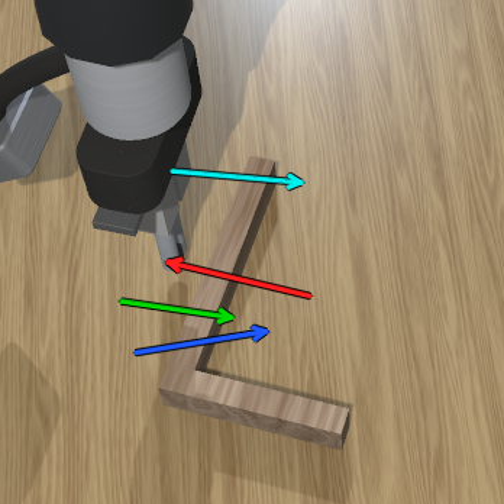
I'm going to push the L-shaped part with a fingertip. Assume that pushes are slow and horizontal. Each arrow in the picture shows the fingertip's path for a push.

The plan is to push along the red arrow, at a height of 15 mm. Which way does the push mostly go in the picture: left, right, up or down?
left

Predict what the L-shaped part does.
It slides, and turns counterclockwise by about 20° (seen from above).
